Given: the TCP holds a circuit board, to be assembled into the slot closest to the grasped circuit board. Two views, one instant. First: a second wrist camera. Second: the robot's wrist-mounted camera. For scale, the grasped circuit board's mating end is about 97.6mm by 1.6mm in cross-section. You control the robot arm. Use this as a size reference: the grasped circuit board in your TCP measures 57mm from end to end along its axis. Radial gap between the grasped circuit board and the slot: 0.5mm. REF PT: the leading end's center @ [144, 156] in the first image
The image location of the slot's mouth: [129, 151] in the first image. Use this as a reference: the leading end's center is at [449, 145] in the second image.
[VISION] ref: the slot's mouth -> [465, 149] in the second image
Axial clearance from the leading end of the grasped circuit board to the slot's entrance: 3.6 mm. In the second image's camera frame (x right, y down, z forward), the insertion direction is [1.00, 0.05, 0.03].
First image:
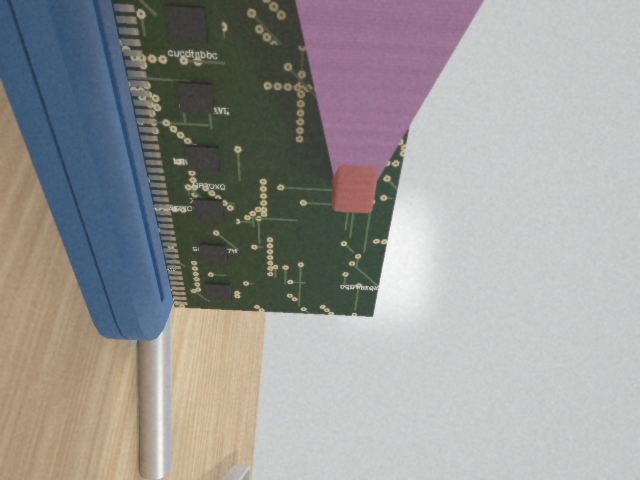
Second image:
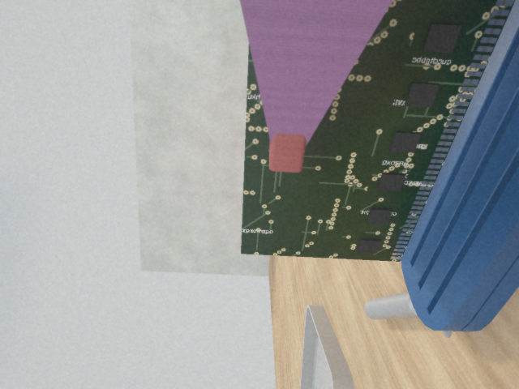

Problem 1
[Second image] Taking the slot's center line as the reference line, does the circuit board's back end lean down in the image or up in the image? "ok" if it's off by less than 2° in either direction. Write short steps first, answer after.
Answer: Leading end at [449, 145]
50 mm back along its center line: [271, 135]
If it were straight, that would be at [271, 136]
The difference has a component of 0.5 px up in the image
At about 3.66 px/mm, that's 0.5 / 3.66 = 0.1 mm
Its back end leans asin(0.1 / 50) = 0° that way
=> ok
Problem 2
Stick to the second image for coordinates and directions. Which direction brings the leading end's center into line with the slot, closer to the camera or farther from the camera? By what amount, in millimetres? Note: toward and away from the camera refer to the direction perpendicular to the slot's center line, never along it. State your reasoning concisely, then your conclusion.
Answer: The second image: leading end at [449, 145], slot at [465, 149]
The first image: leading end at [144, 156], slot at [129, 151]
Let g be the gap along the axis, d the offset away from the second image's camera, and s the offset downward in the second image
s ≈ -0.7 mm
In the second image it looks 3.9 mm out along the axis: 0.88 g + 0.48 d = 3.9
In the first image it looks 1.0 mm across the axis (down is positive): 0.89 d + 0.45 s = 1.0
Solving: g = 3.6 mm, d = 1.5 mm
=> Closer, 1.5 mm
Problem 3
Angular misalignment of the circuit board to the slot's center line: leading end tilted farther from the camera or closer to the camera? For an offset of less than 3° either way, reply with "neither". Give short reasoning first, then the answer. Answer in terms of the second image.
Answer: If it were straight, the circuit board would be seen about 63° from end-on
It's seen about 63° from end-on
Its back end leans 63 - 63 = 0°
=> neither
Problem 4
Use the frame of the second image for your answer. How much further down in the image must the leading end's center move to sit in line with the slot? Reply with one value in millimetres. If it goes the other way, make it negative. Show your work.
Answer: Leading end at [449, 145], slot at [465, 149]
Gap along the axis ≈ 3.6 mm
Pushed straight in, it lands at [462, 146]
Its miss has a component of 2.4 px up in the image
Scale that way ≈ 3.65 px/mm
Offset = 2.4 / 3.65 = 0.7 mm
=> +0.7
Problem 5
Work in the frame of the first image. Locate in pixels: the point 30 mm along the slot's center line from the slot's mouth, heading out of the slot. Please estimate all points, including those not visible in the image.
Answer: [264, 158]
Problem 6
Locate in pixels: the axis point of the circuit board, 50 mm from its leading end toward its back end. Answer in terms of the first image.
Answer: [368, 169]
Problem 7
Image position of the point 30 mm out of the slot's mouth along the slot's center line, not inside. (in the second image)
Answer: [357, 143]
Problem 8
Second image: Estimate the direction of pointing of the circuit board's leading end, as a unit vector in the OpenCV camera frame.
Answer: [1.00, 0.05, 0.02]
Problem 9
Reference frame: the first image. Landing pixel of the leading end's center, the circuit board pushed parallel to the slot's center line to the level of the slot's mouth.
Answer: [127, 156]
